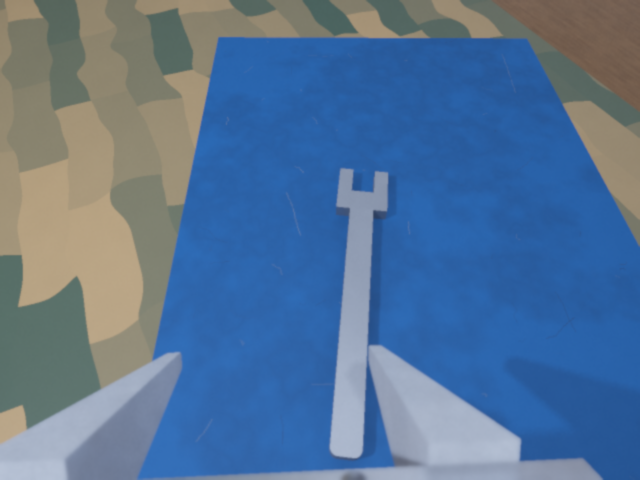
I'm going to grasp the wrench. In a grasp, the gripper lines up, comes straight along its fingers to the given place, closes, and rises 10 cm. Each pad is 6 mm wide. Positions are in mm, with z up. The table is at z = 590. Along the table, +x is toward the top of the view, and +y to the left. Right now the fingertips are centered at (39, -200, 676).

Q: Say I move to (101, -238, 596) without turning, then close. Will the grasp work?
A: Yes

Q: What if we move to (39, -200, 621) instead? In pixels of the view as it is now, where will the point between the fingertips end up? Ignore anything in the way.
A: (284, 400)

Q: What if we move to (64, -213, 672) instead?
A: (314, 293)

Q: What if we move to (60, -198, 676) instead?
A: (273, 298)

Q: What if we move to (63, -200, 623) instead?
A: (286, 345)
